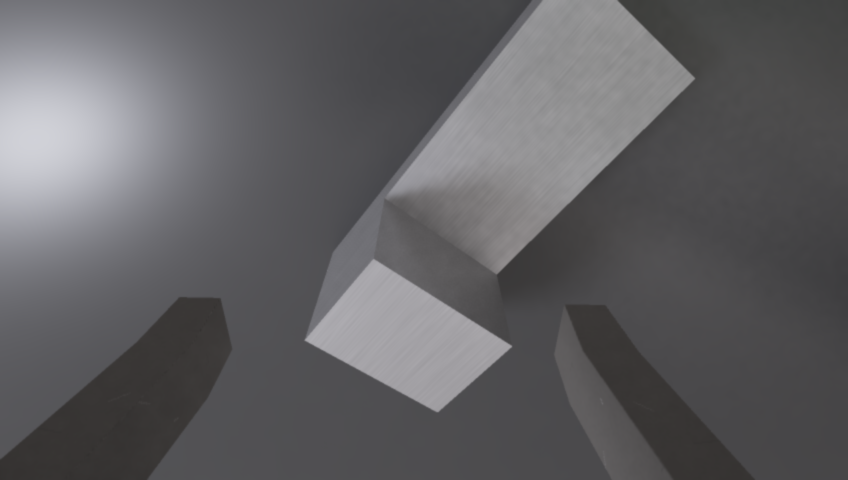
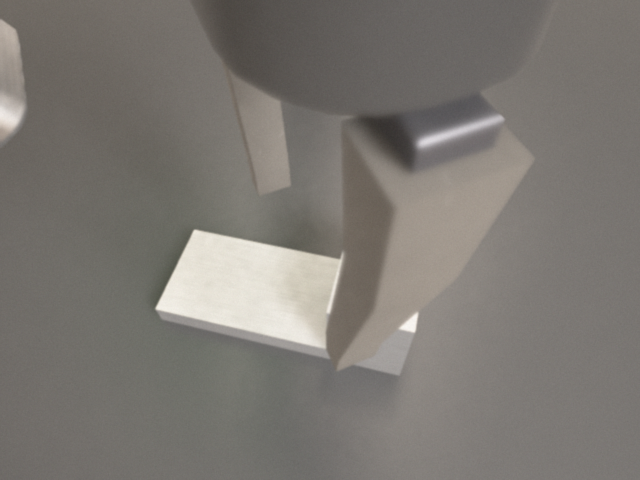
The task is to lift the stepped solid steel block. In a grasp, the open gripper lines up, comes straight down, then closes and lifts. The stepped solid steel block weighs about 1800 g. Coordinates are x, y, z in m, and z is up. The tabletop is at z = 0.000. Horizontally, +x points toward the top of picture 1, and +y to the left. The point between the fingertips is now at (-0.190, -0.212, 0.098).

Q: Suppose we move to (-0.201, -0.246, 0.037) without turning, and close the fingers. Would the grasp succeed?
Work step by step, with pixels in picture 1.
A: Open fingertips: (387, 239) and (608, 243)
Their height above the table: 0.037 m
Way in: a finger hits the stepped solid steel block at (353, 281).
Answer: No
